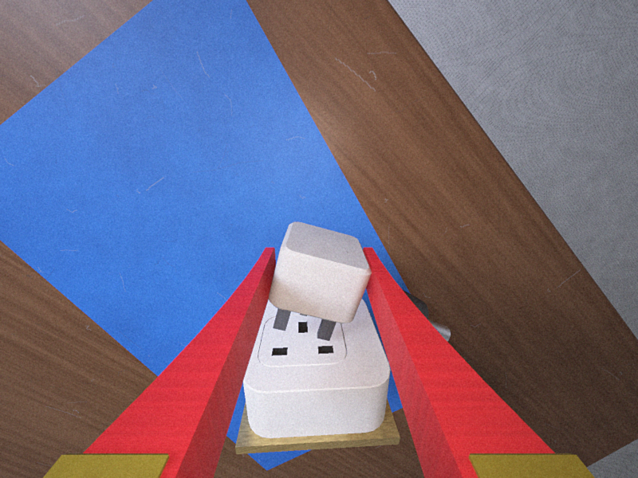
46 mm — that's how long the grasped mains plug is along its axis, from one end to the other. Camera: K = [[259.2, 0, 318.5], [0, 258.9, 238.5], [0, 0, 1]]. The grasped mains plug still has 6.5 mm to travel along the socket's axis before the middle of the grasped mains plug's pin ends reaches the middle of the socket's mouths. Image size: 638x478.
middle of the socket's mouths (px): (302, 336)
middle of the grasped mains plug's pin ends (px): (302, 320)
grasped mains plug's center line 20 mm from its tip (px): (312, 288)
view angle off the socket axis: 49°
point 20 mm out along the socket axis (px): (302, 303)
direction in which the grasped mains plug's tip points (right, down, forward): [-0.27, 0.90, 0.33]
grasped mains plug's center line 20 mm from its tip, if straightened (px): (301, 286)
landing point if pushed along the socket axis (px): (302, 330)
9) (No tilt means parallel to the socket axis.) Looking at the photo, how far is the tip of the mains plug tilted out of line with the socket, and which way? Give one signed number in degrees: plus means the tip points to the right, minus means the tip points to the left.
-16°
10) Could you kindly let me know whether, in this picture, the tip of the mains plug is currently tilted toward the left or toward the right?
The tip is tilted toward the left.
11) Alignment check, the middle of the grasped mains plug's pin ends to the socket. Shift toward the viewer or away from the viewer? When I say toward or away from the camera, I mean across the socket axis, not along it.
toward
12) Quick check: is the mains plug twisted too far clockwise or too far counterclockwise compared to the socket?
clockwise
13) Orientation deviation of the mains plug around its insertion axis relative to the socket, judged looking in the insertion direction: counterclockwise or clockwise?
clockwise
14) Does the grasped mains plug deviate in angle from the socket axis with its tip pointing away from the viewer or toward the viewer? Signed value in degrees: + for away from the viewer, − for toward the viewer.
1
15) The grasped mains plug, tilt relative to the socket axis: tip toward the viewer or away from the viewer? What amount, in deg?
1° away
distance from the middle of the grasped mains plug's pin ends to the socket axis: 4.9 mm
